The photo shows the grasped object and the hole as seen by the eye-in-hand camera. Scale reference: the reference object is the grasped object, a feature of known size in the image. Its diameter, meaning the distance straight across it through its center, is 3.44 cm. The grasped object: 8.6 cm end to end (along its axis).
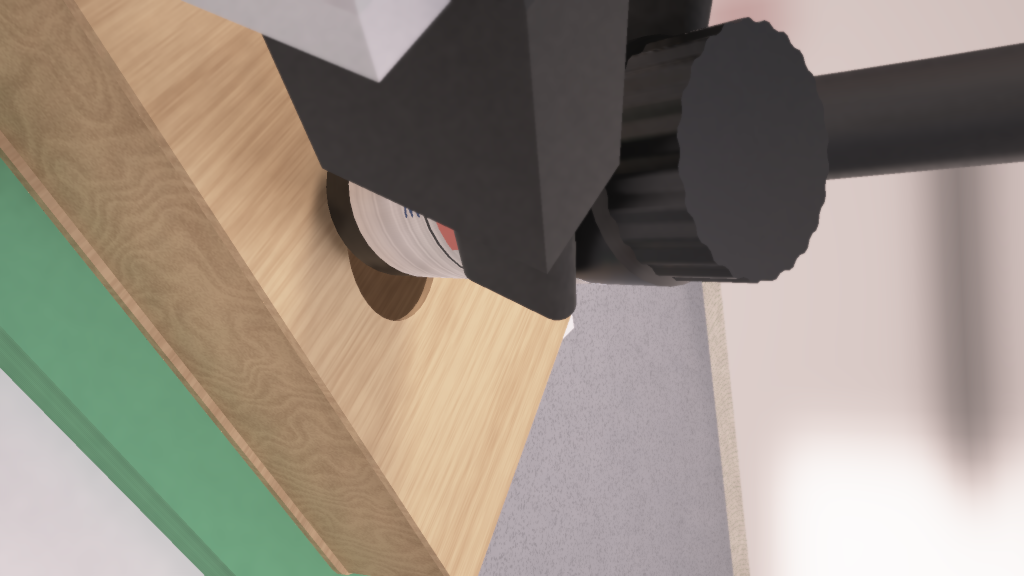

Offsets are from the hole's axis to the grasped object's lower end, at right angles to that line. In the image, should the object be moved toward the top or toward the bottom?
Bottom

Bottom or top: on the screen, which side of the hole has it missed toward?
top
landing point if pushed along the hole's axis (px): (364, 195)
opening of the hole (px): (395, 240)

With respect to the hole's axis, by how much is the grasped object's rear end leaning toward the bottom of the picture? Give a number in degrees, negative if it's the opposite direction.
1
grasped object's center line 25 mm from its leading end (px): (470, 184)
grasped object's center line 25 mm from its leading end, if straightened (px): (507, 180)
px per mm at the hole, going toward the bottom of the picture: 4.5

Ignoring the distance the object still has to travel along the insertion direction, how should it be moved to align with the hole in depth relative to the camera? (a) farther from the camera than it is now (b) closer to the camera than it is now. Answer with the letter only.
a
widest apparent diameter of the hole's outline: 161 px
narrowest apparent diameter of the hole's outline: 89 px
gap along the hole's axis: 8.4 mm

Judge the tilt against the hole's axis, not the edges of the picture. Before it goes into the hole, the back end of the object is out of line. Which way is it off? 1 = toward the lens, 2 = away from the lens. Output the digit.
1
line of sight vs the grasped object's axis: 32°
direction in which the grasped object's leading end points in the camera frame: [-0.64, -0.03, 0.77]
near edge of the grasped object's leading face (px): (331, 196)
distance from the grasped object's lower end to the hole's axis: 14.3 mm
